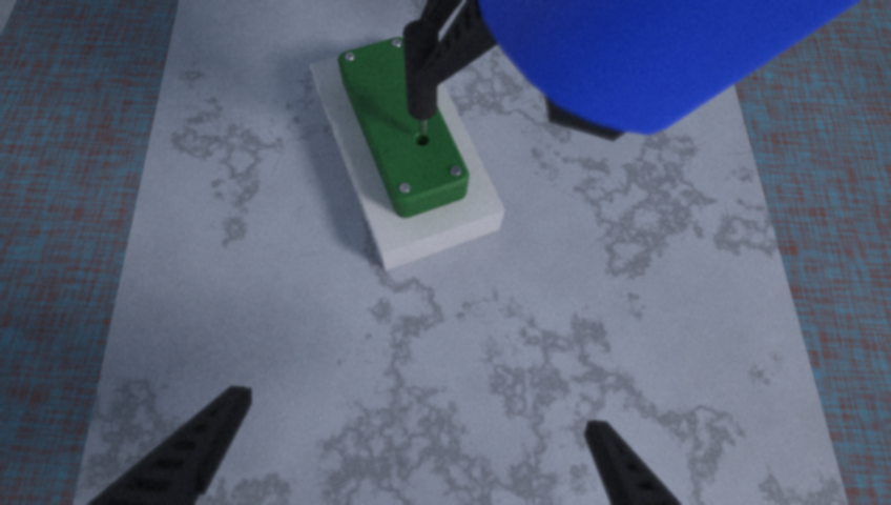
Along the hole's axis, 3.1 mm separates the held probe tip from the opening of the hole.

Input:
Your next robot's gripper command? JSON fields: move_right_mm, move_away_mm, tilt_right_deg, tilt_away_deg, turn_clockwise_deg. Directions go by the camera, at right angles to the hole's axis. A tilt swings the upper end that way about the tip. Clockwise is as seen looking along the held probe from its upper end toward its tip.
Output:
{"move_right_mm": -0.4, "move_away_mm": 0.2, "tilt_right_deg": 0, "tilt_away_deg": 0, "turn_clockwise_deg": 0}
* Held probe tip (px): (422, 135)
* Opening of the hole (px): (421, 139)
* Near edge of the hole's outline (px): (422, 145)
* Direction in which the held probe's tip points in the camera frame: [-0.03, 0.37, 0.93]
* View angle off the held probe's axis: 34°
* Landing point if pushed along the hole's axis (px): (422, 139)
